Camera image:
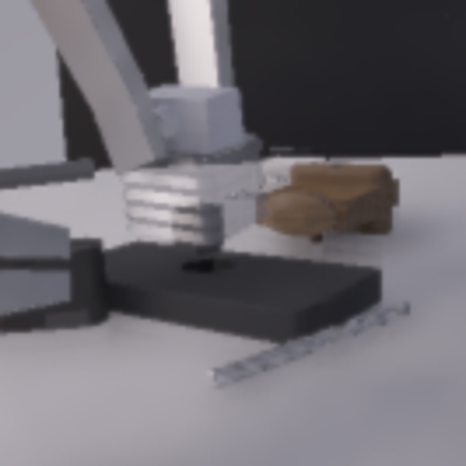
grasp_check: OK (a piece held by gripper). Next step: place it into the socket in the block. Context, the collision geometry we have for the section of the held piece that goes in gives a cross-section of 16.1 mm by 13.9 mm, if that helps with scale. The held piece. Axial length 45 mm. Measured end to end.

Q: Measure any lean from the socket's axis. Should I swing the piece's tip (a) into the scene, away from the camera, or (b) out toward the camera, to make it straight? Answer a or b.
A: b

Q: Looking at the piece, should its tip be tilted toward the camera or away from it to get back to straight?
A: toward

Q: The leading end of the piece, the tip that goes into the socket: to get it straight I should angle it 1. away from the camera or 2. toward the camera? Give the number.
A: 2

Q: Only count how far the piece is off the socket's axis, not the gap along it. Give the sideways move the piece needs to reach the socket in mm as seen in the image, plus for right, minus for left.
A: +2.2 mm

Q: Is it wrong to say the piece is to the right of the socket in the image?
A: Yes

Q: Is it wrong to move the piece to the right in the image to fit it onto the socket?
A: No

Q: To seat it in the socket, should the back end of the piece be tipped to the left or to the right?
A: right
